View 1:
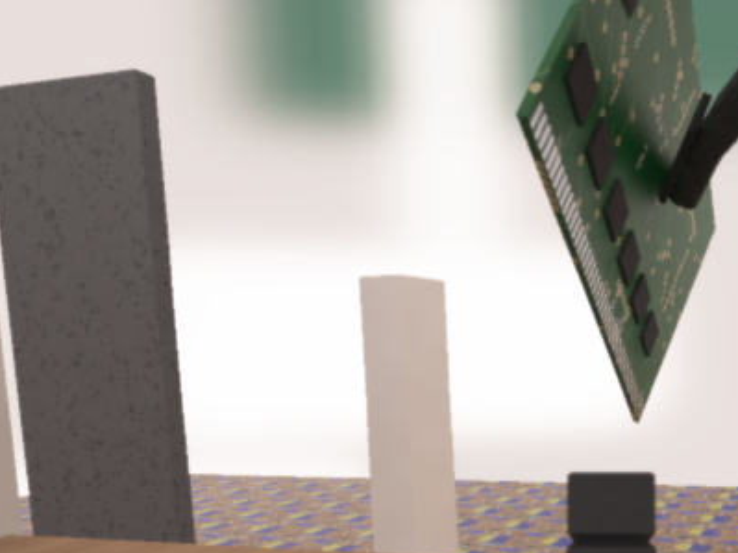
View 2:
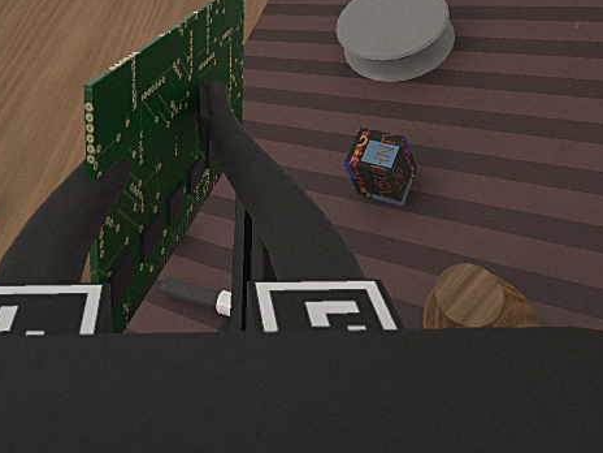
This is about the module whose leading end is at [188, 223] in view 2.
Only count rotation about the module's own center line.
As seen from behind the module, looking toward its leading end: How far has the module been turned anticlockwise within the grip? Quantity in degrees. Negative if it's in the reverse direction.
-21

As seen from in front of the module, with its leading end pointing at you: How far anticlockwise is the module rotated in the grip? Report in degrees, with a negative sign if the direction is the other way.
21
